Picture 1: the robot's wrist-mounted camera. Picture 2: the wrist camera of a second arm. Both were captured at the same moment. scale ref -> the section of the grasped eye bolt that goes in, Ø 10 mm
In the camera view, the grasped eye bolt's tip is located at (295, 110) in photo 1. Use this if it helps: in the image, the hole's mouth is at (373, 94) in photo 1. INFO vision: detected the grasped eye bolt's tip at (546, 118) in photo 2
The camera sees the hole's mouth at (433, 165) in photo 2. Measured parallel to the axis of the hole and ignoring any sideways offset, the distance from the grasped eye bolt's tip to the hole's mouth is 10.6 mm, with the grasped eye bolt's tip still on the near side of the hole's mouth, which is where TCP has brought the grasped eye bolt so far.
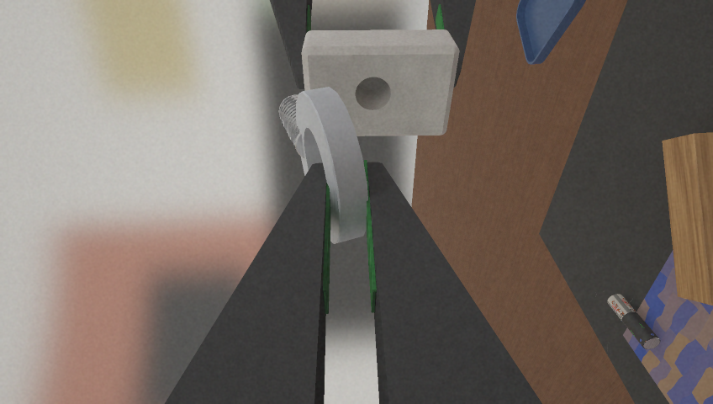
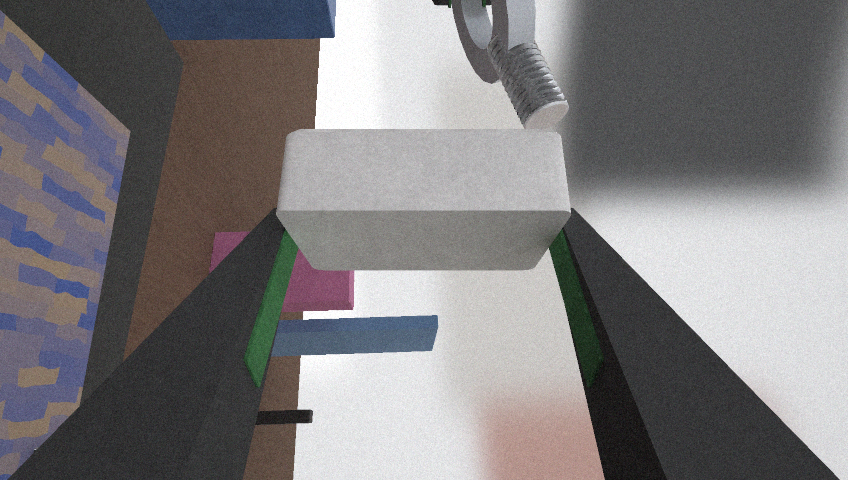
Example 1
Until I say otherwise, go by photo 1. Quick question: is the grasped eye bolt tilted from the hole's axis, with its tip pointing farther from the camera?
yes

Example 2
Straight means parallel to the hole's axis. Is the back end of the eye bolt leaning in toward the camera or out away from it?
toward

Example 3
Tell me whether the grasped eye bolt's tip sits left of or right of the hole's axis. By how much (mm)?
23 mm left

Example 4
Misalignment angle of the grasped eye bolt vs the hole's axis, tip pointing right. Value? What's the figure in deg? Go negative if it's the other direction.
-19

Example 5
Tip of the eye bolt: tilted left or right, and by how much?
Left by 19°
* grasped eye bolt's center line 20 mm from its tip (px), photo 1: (314, 142)
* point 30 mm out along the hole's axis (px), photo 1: (379, 147)
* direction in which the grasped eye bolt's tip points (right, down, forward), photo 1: [-0.35, -0.55, 0.76]
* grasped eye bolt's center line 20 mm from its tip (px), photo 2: (508, 42)
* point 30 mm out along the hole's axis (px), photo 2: (432, 44)
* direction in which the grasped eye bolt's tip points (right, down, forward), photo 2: [0.33, 0.89, -0.32]
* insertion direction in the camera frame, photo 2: [0.00, 0.92, -0.39]
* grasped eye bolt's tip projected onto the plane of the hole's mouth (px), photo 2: (552, 164)
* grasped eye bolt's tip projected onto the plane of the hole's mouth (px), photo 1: (298, 93)
